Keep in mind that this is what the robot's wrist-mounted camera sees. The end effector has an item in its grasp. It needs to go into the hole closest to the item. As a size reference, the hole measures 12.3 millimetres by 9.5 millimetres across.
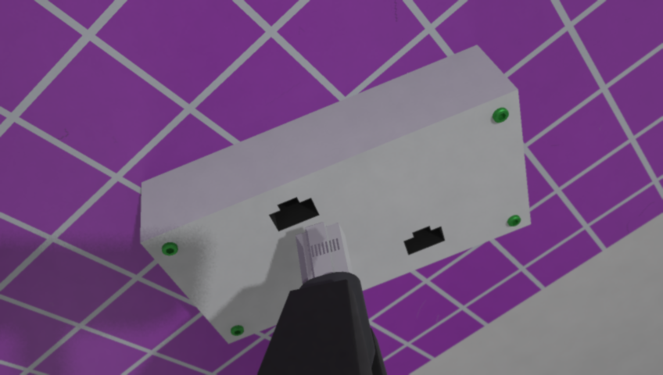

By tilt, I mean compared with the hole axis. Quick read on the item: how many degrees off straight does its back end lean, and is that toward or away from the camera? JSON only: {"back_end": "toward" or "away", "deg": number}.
{"back_end": "away", "deg": 11}
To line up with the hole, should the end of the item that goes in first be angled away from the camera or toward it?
away
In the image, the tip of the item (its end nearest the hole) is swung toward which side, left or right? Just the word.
right
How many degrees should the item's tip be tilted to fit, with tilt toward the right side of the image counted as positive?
-6°
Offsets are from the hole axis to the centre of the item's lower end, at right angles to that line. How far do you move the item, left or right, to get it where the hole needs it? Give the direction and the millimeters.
5.1 mm left
